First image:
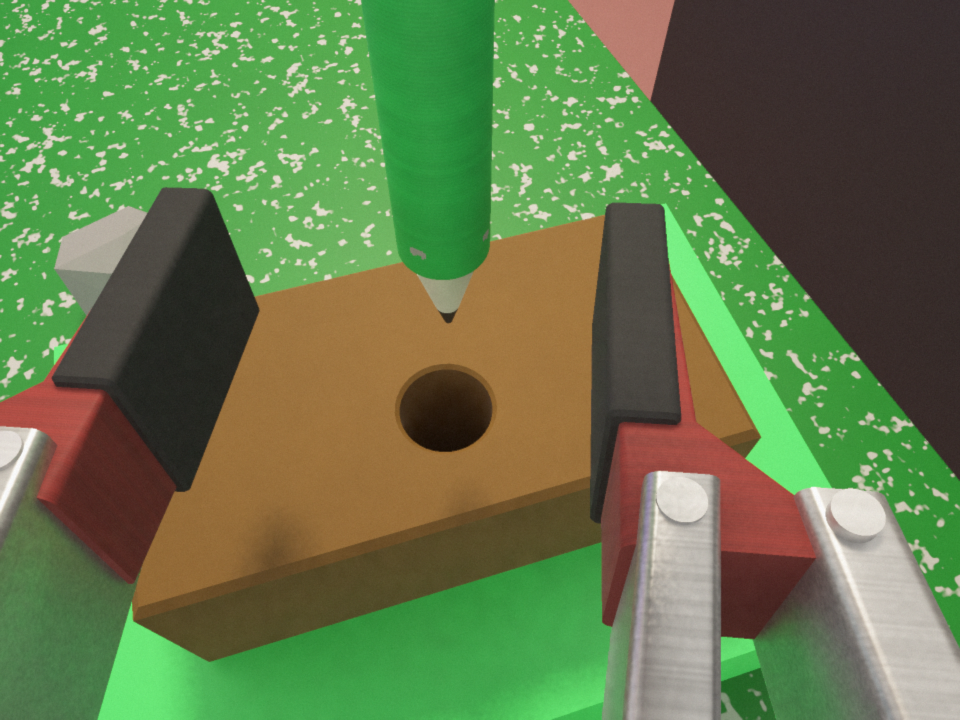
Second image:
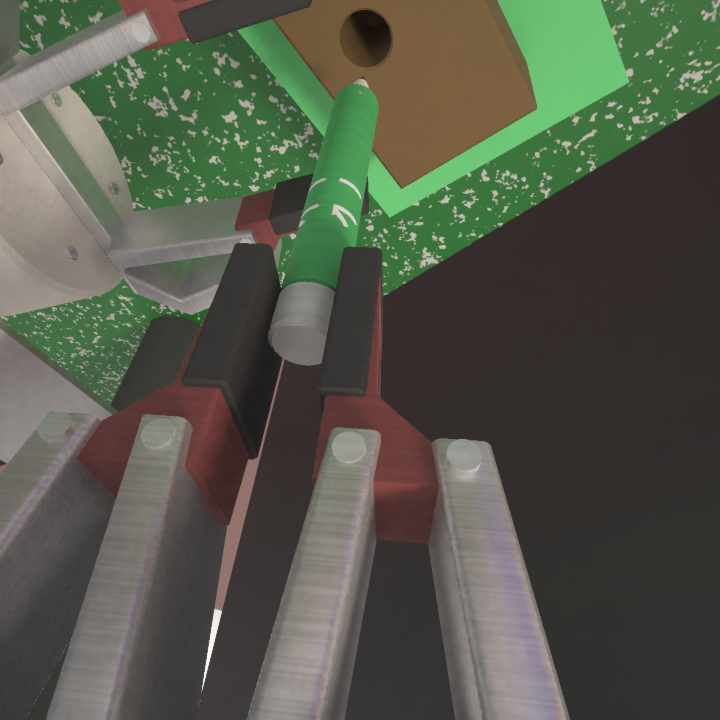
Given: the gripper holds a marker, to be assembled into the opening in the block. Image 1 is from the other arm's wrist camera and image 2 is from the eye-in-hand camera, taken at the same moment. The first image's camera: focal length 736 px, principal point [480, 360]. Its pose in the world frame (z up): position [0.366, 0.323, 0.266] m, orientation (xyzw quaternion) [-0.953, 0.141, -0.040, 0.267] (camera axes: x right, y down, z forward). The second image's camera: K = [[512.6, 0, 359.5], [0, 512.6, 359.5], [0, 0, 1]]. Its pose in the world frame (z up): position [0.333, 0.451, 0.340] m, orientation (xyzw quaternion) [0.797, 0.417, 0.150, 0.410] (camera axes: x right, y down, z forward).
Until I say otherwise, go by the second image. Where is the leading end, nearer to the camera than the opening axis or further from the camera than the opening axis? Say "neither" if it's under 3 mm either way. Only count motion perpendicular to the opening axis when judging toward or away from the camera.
neither
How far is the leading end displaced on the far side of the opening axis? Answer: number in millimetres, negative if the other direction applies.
0
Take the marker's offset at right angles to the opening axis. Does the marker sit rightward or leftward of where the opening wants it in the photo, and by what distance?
Rightward, 2 mm
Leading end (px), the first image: [448, 320]
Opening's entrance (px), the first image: [445, 407]
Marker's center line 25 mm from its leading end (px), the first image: [442, 219]
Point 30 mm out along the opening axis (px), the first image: [438, 324]
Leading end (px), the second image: [362, 78]
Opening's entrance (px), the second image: [365, 40]
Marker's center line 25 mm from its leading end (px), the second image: [354, 115]
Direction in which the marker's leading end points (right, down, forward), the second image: [0.10, -0.78, 0.62]
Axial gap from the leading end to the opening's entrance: 29 mm
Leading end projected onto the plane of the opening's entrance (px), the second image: [370, 43]
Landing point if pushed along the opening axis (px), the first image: [453, 400]
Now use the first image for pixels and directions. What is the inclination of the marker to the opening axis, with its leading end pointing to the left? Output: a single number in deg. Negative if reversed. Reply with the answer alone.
0
